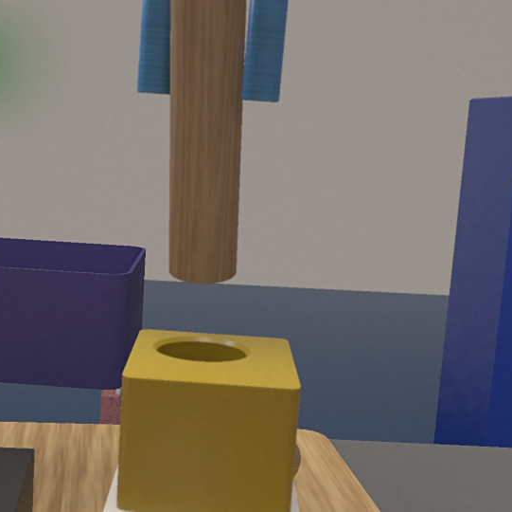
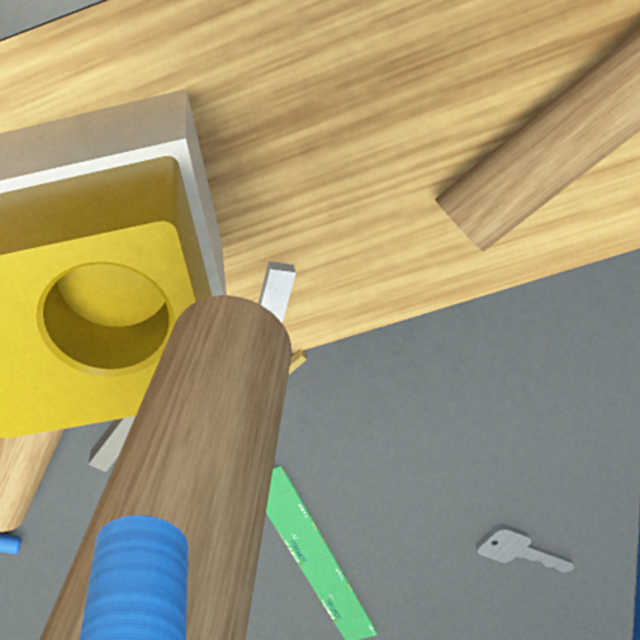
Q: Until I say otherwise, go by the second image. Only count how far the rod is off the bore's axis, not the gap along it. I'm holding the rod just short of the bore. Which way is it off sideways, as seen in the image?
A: Right.
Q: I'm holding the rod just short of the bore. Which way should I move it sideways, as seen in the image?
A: Left.
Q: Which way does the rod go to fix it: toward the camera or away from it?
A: Away from the camera, 10.4 mm.
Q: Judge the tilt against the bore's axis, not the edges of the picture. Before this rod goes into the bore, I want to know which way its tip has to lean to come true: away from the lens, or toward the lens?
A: Away from the lens
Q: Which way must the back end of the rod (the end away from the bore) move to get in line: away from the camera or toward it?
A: Toward it
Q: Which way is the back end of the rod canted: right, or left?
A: It's canted left.
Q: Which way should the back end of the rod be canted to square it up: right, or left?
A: It should be canted right.
